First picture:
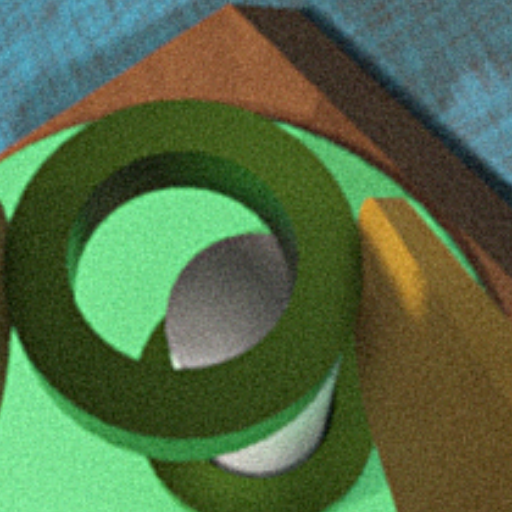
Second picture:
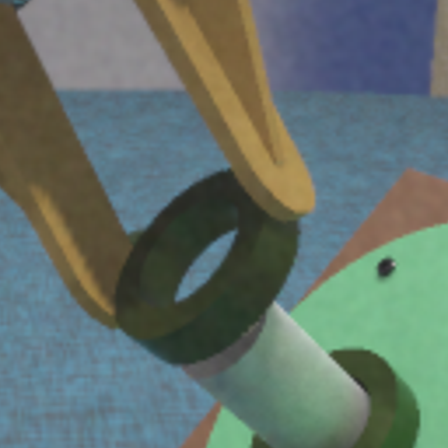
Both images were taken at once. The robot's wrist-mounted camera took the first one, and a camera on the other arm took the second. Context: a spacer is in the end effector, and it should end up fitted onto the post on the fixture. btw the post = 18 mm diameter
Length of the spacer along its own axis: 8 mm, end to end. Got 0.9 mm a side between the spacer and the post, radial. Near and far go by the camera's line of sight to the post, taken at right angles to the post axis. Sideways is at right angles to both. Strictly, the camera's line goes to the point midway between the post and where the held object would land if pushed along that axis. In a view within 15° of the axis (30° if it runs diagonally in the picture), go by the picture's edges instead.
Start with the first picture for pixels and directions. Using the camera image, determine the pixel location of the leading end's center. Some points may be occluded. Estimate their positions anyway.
[182, 285]
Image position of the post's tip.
[255, 316]
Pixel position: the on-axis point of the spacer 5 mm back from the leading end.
[182, 264]
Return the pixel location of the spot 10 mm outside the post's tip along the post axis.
[255, 279]
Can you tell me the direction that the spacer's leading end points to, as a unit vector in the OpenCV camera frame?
[0.00, 0.55, 0.84]
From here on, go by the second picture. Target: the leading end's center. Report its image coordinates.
[221, 279]
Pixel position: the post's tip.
[222, 330]
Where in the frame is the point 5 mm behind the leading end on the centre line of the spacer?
[199, 261]
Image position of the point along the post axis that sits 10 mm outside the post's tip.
[182, 294]
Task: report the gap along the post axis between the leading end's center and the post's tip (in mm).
8.9 mm
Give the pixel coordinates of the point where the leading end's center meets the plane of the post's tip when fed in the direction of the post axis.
[256, 312]
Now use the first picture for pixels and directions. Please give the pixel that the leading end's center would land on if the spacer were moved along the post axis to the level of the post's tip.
[188, 317]
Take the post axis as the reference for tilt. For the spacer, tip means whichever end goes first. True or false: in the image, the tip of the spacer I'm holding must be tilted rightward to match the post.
True
